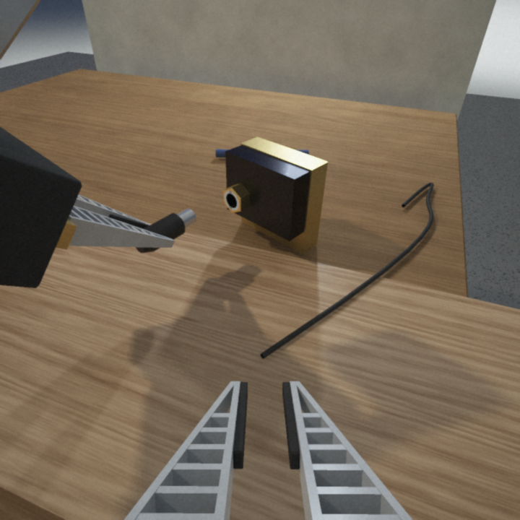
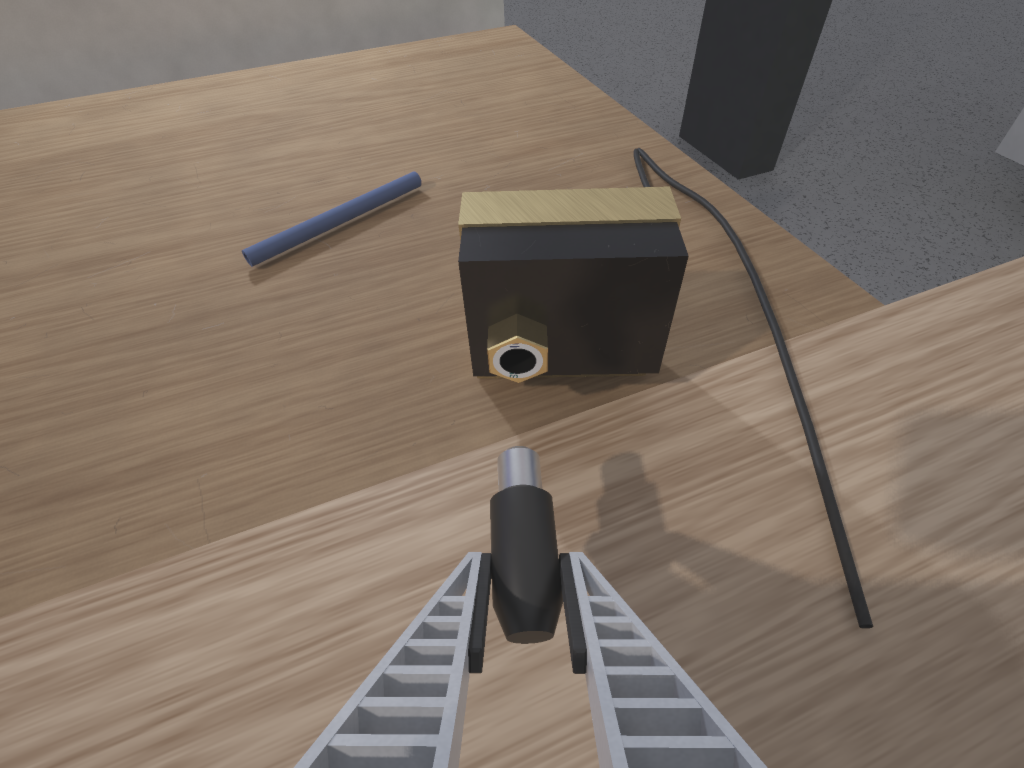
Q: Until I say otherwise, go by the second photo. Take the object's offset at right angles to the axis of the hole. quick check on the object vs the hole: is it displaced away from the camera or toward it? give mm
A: toward the camera, 4 mm
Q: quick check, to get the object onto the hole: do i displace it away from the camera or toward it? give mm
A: away from the camera, 4 mm
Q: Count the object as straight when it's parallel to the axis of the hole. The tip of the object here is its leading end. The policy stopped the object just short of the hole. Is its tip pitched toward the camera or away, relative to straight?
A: Its tip is pitched toward the camera.
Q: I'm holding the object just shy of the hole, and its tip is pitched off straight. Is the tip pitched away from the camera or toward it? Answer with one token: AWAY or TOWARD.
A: TOWARD
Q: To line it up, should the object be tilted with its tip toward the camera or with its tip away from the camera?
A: Tilt it 2° with its tip away from the camera.
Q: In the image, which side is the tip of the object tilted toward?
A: Left
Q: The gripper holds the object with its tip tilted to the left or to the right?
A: The tip is tilted to the left.
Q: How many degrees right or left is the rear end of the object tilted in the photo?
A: 3° right.
